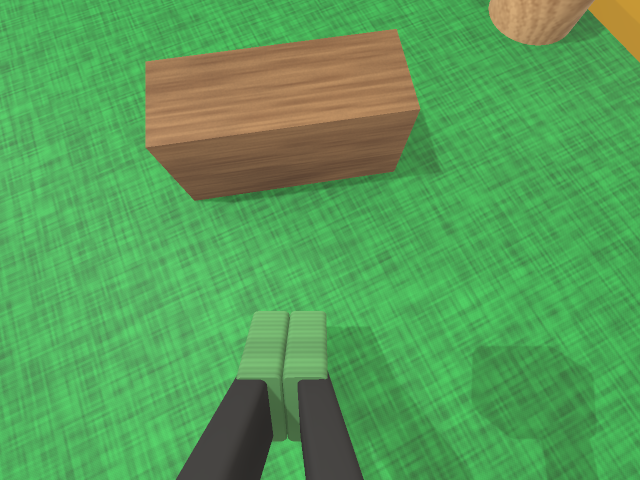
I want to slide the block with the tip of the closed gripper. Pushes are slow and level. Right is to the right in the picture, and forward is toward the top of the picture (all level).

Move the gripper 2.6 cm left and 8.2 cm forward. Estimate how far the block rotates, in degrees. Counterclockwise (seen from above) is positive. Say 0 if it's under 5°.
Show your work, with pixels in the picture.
The push goes from (291, 342) to (232, 125).
In the picture, it goes mostly up.
The center of mass is at (285, 123). Projected to the push's height, it's at (282, 108).
The push's line passes left of the center of mass.
Pushing up, left of the center of mass, turns it clockwise.
Answer: -24
